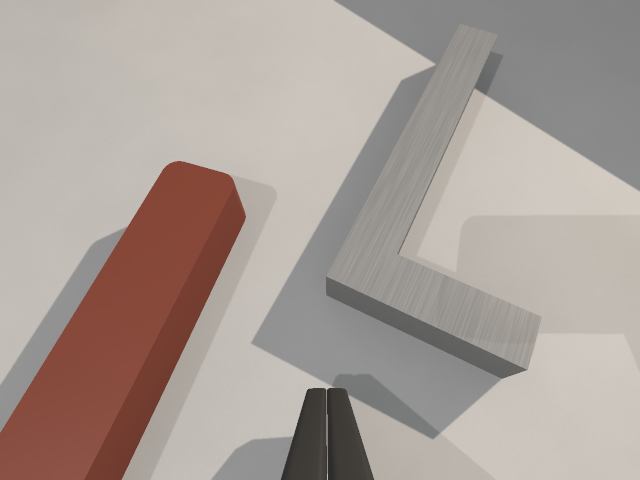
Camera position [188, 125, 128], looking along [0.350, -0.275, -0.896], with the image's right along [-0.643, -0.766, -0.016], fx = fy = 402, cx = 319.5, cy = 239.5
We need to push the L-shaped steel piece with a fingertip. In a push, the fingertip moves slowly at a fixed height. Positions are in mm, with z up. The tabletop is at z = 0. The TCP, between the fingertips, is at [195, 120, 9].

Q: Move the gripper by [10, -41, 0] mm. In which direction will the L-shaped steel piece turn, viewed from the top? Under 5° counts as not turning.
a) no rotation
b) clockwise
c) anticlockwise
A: a
